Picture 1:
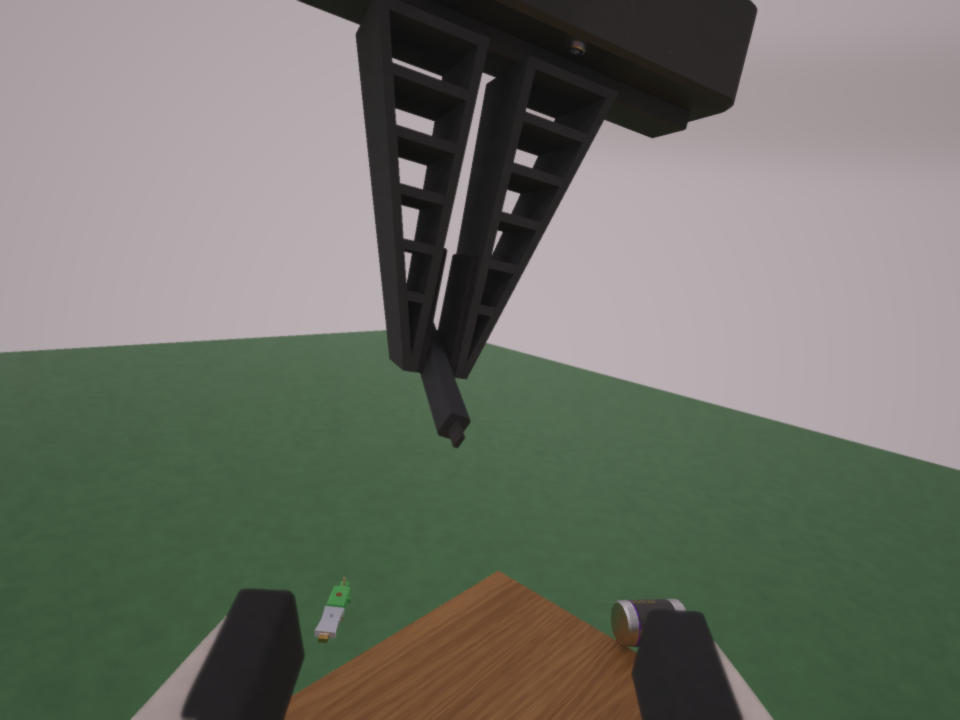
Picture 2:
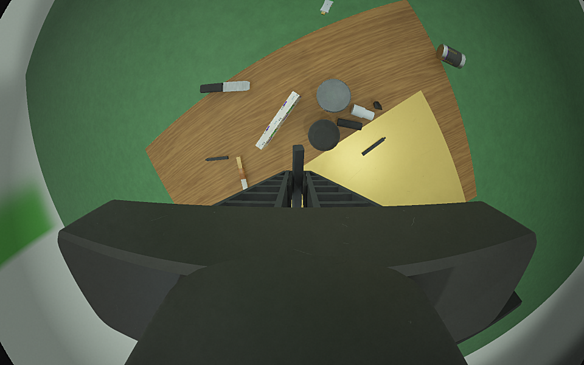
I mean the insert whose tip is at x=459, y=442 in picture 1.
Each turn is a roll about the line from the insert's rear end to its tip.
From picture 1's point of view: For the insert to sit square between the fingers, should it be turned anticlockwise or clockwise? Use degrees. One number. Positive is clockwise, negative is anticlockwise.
-13
